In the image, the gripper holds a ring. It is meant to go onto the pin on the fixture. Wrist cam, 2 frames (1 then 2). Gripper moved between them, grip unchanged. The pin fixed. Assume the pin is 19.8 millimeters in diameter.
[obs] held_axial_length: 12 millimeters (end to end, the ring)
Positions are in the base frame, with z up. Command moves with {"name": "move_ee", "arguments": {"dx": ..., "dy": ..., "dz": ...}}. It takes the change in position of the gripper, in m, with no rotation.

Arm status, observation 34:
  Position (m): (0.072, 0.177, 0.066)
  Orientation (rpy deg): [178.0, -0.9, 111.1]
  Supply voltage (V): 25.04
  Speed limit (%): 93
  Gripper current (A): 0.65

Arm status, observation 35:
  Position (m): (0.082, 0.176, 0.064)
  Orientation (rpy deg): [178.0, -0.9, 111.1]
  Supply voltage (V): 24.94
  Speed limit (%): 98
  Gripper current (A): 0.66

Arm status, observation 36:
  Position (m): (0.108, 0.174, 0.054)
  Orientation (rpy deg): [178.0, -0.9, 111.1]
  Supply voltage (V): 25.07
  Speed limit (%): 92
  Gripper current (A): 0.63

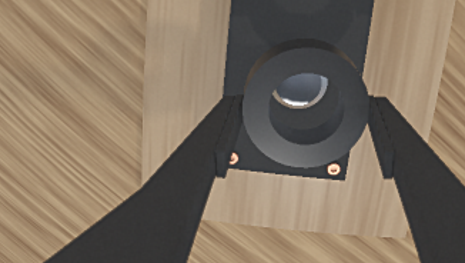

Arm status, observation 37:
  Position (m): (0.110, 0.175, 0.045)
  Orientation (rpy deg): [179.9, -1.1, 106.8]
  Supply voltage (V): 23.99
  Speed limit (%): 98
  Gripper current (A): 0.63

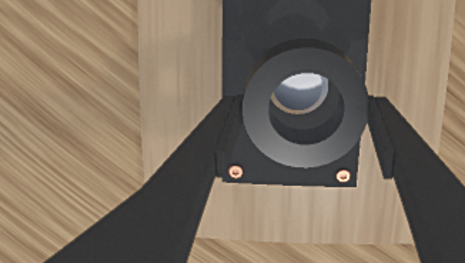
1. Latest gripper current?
0.63 A
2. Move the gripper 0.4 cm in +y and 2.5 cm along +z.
{"name": "move_ee", "arguments": {"dx": 0.000, "dy": 0.004, "dz": 0.025}}
